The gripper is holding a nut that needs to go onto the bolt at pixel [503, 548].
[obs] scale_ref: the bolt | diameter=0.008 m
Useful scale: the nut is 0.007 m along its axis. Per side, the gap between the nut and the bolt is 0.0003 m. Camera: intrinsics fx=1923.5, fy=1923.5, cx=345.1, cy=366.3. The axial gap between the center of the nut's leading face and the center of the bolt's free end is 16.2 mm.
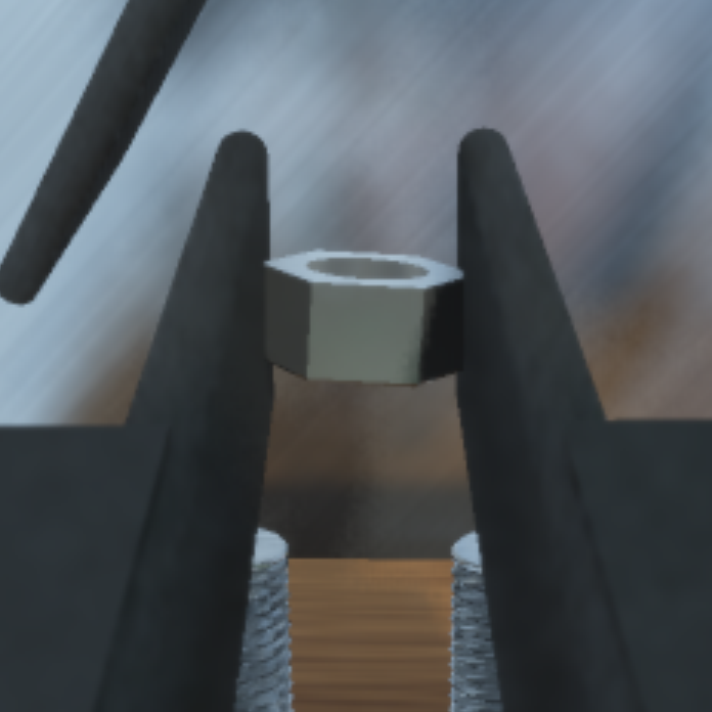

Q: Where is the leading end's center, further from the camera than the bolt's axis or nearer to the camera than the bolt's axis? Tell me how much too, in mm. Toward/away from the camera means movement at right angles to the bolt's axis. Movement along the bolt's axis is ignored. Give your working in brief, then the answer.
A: Leading end at (361, 364), bolt at (503, 548)
Gap along the axis ≈ 16.2 mm
Pushed straight on, it lands at (364, 576)
Its miss has a component of 29.7 px nearer to the camera
Scale that way ≈ 5.59 px/mm
Offset = 29.7 / 5.59 = 5.3 mm
Answer: Nearer, 5.3 mm

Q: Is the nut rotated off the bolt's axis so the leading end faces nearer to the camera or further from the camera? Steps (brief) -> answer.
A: If it were straight, the nut would be seen about 72° from end-on
It's seen about 77° from end-on
Its back end leans 77 - 72 = 5° further from the camera, so its leading end points nearer to the camera
Answer: Nearer

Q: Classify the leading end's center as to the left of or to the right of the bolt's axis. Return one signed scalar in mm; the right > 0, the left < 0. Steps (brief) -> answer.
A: Leading end at (361, 364), bolt at (503, 548)
Gap along the axis ≈ 16.2 mm
Pushed straight on, it lands at (364, 576)
Its miss has a component of 139.6 px to the left
Scale that way ≈ 13.62 px/mm
Offset = 139.6 / 13.62 = 10.2 mm
Answer: -10.2
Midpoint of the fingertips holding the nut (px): (364, 275)
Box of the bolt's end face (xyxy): [452, 528, 555, 569]
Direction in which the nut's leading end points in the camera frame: [-0.06, 0.97, 0.22]
